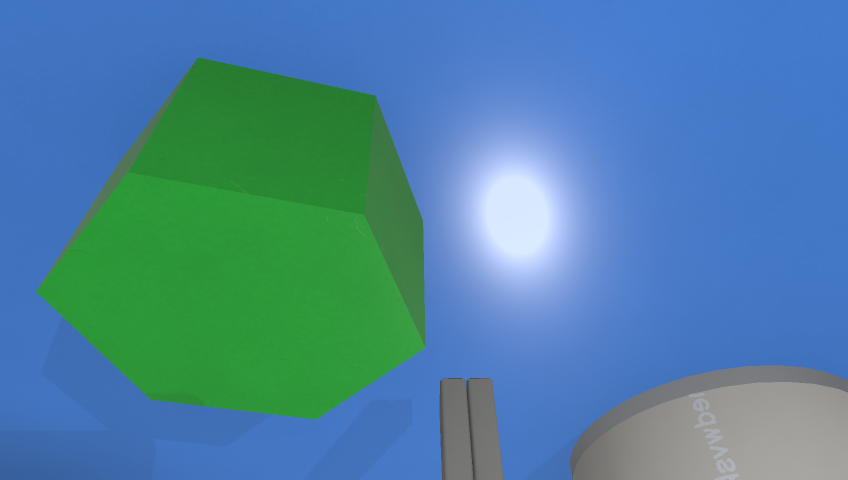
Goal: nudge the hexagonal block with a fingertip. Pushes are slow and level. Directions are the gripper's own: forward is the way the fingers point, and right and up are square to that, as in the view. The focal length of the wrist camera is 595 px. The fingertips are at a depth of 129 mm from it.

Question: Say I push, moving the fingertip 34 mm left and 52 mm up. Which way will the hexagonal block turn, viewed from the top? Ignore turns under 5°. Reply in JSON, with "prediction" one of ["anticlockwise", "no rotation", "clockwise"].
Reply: {"prediction": "anticlockwise"}

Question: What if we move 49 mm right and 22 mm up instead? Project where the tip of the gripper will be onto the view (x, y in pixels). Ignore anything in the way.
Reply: (723, 324)

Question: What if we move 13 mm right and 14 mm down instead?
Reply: (516, 425)
